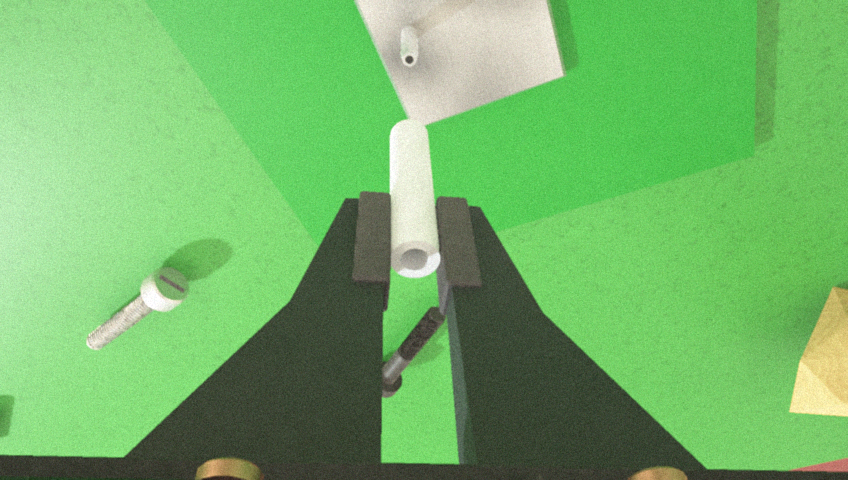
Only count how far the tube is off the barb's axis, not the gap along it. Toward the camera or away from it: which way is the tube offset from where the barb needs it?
Away
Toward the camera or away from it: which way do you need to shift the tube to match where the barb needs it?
Toward
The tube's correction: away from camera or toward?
Toward the camera.
